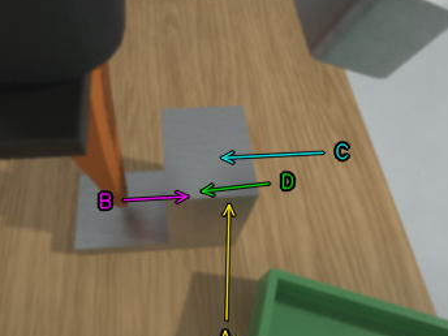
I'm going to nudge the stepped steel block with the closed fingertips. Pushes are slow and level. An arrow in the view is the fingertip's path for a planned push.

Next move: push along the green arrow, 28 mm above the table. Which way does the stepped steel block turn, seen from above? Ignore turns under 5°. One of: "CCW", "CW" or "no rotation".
no rotation
